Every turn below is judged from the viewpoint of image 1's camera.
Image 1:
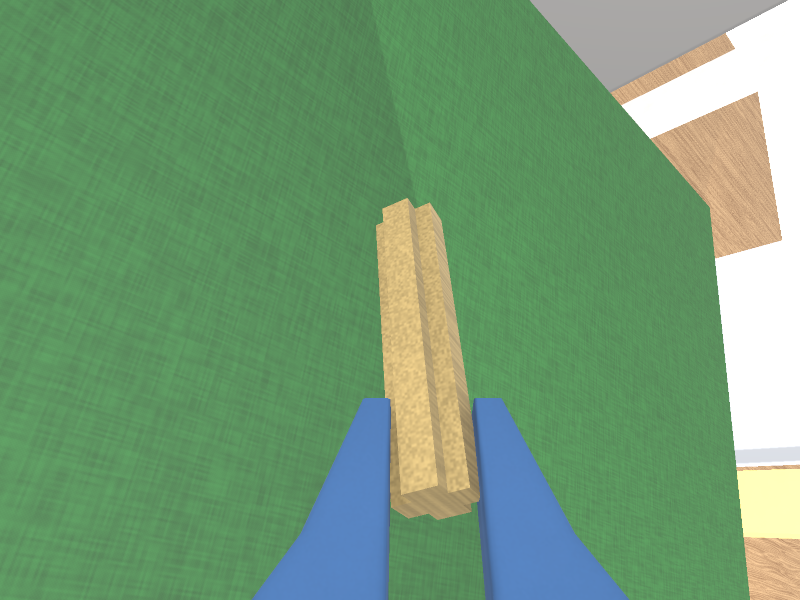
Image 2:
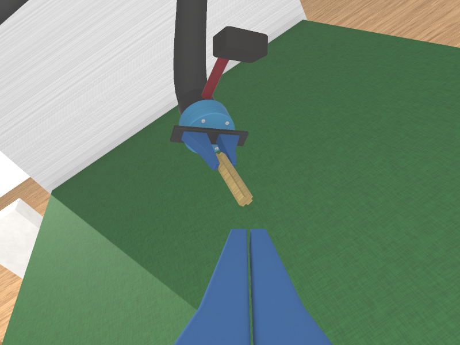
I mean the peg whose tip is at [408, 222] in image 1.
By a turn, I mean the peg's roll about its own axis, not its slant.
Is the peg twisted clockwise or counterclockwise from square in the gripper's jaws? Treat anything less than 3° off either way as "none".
counterclockwise
